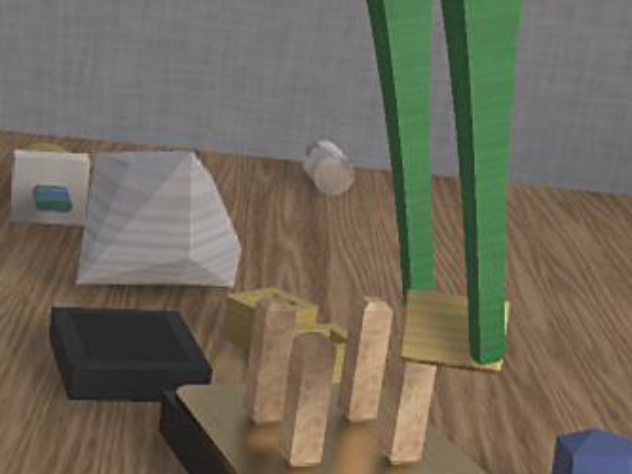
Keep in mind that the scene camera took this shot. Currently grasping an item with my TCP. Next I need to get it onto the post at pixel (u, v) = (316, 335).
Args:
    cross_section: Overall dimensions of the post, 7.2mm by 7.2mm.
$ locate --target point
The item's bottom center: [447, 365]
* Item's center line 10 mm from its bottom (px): [453, 316]
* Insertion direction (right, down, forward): [-0.07, 0.94, 0.33]
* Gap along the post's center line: 3.7 mm
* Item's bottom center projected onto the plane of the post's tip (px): [444, 382]
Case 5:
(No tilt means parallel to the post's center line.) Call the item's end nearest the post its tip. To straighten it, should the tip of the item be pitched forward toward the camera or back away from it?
The tip should be pitched back away from the camera.
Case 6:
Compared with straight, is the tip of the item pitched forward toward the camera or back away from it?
The tip is pitched forward toward the camera.
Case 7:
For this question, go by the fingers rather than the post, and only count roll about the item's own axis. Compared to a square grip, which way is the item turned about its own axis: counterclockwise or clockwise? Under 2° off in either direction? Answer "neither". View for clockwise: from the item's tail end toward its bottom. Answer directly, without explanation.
Clockwise
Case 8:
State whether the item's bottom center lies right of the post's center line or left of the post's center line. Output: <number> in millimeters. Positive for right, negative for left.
27.1
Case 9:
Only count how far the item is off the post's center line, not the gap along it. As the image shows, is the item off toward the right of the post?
Yes
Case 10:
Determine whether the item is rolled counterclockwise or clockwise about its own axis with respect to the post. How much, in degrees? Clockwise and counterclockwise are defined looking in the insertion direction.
Clockwise, 28°
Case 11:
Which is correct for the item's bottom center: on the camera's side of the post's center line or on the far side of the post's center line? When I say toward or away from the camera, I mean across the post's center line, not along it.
Camera's side
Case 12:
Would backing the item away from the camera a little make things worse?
No
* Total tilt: 22°
